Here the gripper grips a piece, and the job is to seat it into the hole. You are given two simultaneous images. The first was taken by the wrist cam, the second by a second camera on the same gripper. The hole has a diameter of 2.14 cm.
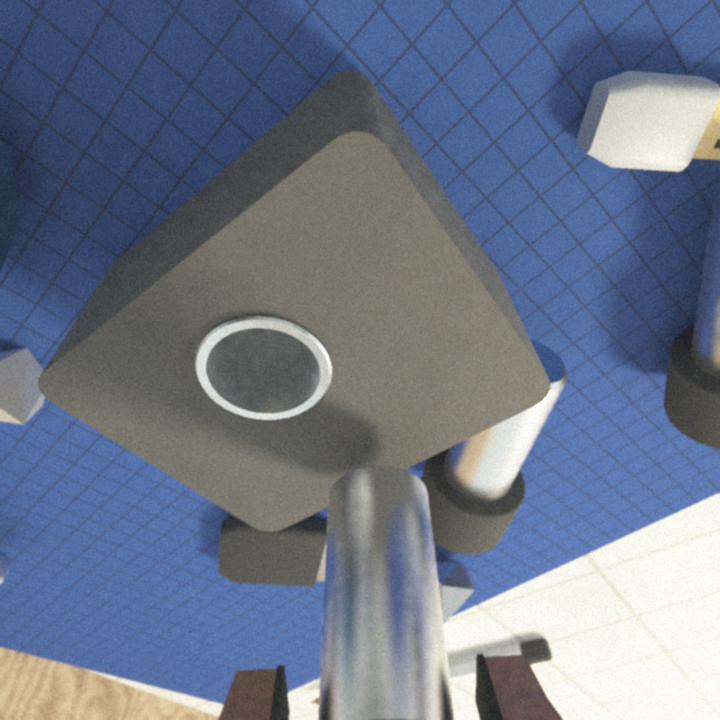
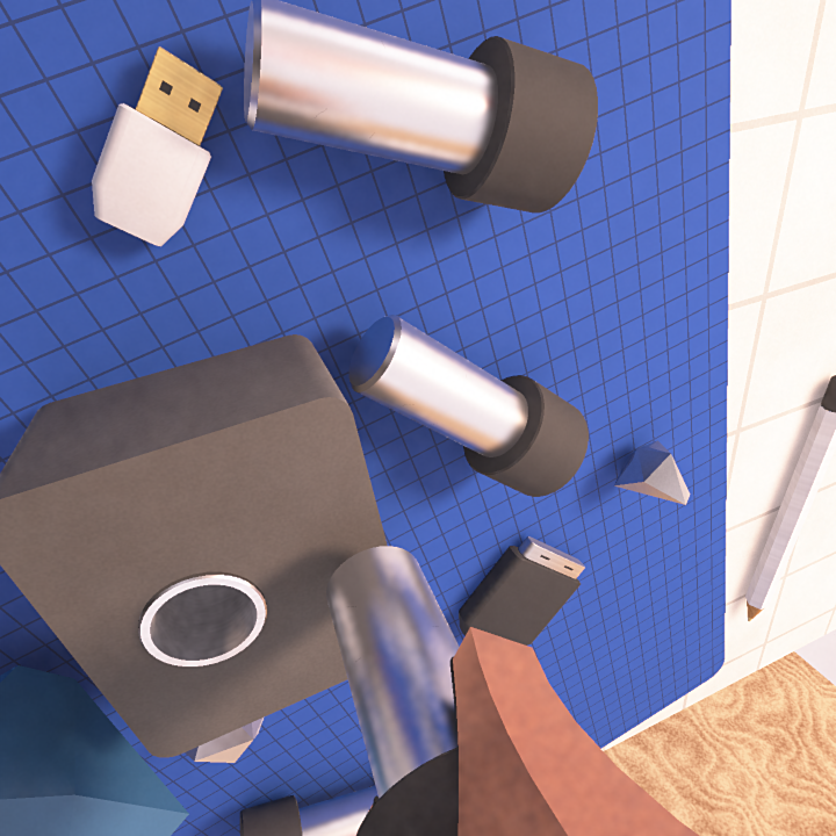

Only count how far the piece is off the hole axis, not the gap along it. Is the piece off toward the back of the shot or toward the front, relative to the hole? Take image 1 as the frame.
Toward the back

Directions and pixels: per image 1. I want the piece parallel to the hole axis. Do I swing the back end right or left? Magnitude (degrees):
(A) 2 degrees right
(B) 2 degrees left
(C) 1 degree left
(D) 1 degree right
A

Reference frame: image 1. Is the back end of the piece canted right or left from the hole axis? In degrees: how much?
left, 2 degrees
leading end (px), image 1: (377, 493)
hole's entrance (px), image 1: (263, 373)
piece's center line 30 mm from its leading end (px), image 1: (383, 639)
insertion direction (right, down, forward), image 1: [-0.04, -0.64, 0.77]
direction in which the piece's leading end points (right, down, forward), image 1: [0.00, -0.64, 0.77]
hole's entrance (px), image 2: (205, 623)
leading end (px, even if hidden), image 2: (372, 580)
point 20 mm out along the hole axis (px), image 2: (207, 706)
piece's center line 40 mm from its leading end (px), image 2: (440, 762)
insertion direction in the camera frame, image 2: [-0.35, -0.43, 0.83]
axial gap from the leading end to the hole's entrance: 6.9 mm
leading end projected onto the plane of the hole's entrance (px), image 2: (364, 559)
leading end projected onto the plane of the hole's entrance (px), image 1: (375, 467)

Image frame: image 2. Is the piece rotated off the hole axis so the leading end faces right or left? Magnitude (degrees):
right, 1 degree

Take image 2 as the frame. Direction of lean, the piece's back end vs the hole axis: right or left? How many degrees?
left, 1 degree
